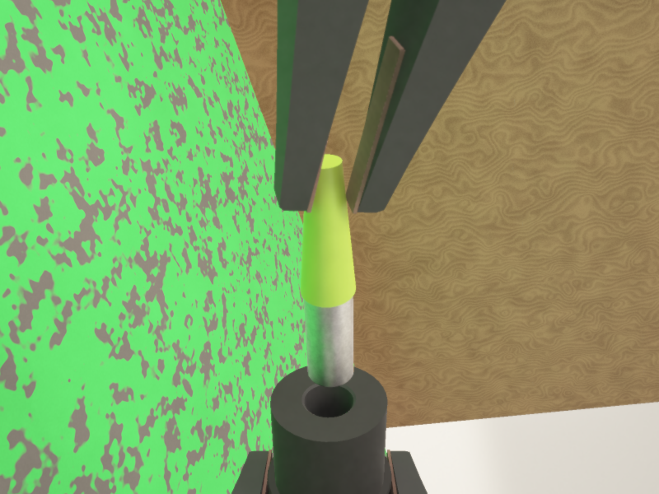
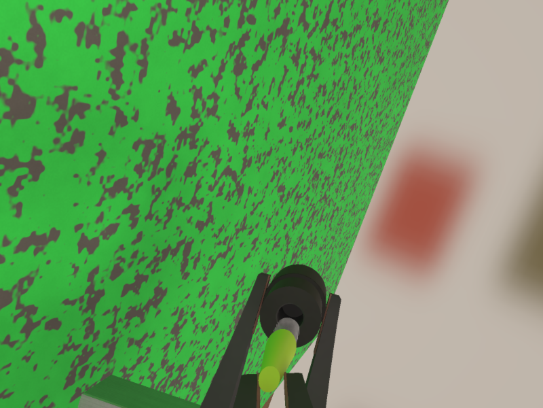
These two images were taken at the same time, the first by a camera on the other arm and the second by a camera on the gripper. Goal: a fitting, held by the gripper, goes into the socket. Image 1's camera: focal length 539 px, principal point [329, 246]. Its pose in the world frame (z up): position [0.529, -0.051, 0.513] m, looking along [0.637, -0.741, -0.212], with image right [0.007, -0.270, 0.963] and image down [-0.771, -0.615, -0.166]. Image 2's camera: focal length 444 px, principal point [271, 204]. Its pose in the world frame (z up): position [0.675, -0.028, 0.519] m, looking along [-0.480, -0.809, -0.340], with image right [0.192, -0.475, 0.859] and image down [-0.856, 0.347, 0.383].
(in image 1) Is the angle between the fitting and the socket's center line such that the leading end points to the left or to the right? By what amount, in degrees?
Right, 1 degree
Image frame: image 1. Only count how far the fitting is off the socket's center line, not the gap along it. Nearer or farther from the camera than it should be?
nearer
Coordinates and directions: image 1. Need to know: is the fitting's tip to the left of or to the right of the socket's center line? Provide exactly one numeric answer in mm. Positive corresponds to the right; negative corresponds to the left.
+0.4
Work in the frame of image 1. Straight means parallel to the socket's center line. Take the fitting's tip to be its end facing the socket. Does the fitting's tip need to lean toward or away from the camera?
It needs to lean toward the camera.
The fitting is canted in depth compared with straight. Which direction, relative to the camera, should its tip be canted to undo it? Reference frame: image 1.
Toward the camera
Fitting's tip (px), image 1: [330, 372]
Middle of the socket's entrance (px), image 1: [328, 398]
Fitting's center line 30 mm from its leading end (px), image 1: [325, 211]
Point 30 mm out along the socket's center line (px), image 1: [327, 248]
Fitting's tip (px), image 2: [287, 329]
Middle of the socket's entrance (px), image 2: [290, 317]
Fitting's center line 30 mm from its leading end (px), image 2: [273, 366]
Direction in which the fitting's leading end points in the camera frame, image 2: [0.16, -0.04, 0.99]
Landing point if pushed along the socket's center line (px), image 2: [289, 323]
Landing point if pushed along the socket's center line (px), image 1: [331, 405]
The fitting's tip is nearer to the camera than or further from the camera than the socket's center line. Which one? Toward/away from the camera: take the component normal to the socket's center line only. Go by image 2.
Further
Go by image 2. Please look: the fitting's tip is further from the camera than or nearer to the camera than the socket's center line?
Further
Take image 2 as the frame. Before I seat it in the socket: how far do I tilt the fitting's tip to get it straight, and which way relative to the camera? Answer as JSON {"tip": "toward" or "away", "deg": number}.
{"tip": "away", "deg": 2}
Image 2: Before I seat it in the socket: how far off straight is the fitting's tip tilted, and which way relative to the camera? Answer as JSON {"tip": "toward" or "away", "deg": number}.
{"tip": "toward", "deg": 2}
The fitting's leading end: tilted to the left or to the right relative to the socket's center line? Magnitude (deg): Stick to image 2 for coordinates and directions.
Right, 1 degree
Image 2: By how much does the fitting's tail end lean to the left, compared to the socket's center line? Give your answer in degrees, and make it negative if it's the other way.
+1
